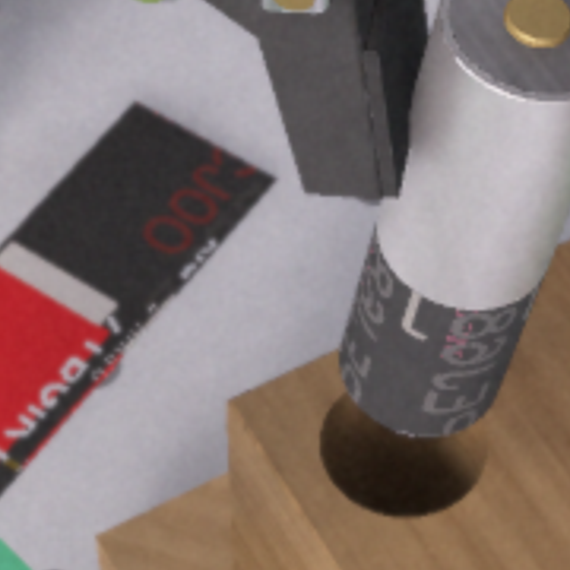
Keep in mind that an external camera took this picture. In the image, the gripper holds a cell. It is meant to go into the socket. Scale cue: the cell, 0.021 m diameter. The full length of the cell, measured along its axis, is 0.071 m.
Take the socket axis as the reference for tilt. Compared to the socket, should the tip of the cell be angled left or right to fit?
Right.
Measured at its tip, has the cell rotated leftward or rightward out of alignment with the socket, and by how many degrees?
Leftward, 8°
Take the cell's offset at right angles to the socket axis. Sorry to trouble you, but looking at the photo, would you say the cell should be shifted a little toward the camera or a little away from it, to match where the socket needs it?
toward
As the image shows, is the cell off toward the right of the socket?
Yes
